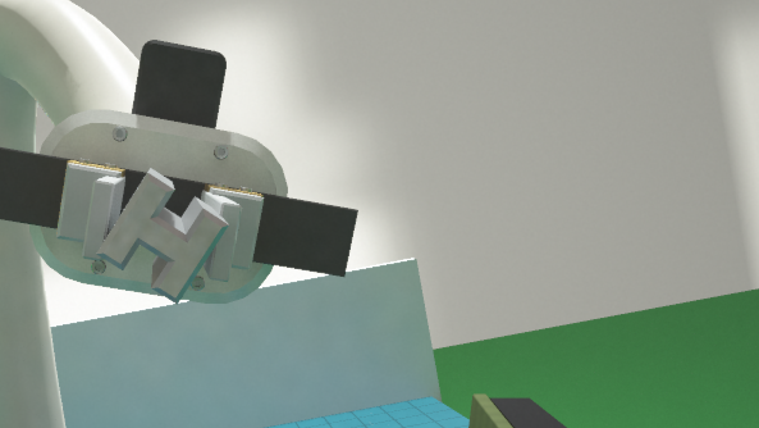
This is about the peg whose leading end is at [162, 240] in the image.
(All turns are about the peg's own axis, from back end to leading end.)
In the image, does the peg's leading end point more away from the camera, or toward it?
toward
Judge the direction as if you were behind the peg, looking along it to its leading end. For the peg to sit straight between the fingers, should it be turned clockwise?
yes
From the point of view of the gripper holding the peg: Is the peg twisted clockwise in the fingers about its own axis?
no
